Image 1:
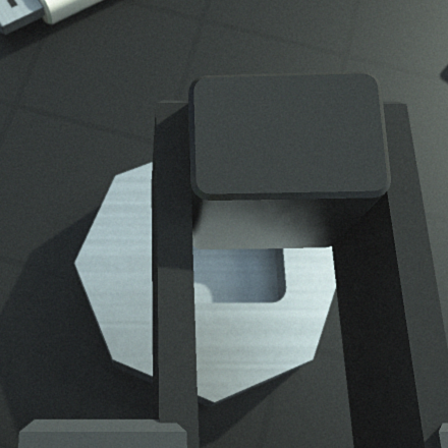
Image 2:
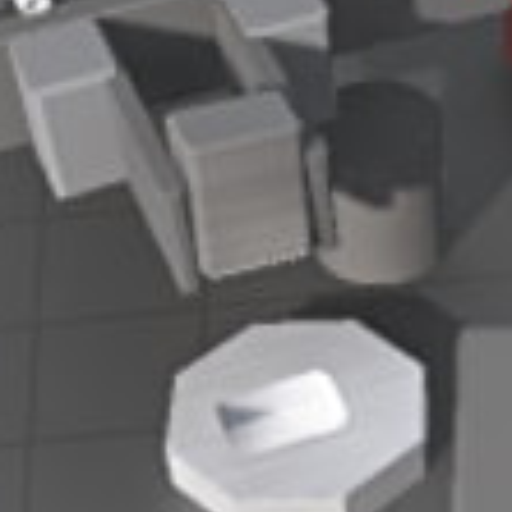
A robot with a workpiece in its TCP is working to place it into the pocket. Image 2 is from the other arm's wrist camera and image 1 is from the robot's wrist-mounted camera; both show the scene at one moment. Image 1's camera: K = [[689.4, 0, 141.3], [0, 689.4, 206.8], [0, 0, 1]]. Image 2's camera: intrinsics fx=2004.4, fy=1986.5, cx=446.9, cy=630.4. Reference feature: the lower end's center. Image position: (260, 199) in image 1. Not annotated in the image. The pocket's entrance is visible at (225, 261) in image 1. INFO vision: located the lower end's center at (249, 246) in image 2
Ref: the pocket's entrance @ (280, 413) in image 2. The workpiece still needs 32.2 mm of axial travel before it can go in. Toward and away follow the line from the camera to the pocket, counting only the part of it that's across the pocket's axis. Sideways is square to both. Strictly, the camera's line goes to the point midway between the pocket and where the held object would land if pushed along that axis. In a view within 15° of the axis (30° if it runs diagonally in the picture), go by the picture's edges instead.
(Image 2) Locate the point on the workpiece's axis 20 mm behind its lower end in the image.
(234, 125)
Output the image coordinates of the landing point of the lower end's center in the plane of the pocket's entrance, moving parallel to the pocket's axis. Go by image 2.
(276, 403)
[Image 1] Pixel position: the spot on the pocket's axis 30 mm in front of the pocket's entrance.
(256, 188)
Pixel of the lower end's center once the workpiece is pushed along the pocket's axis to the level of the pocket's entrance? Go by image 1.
(226, 275)
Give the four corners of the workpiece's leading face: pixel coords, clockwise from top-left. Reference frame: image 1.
(190, 157), (327, 154), (334, 244), (192, 246)
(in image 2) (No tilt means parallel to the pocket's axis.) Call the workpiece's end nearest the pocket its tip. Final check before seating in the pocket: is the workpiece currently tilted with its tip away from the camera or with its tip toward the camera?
It is tilted with its tip 6° toward the camera.
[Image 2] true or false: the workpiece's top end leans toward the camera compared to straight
false
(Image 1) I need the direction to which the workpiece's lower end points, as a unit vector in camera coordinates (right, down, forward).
[0.05, 0.27, 0.96]
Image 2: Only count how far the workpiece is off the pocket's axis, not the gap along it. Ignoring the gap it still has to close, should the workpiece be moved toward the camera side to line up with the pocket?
Yes
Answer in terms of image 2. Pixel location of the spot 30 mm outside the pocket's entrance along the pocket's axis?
(255, 267)
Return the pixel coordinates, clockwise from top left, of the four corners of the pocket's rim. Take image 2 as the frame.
(211, 404), (322, 369), (351, 422), (237, 459)
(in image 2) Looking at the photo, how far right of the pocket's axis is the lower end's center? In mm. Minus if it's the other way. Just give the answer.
-0.4
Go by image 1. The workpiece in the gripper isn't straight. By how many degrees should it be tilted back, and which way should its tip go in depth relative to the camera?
7°, tip toward the camera
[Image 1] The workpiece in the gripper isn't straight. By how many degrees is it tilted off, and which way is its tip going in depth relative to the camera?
7°, tip away from the camera
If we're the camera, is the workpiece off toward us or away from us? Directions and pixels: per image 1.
toward us
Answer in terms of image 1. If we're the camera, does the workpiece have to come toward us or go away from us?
away from us
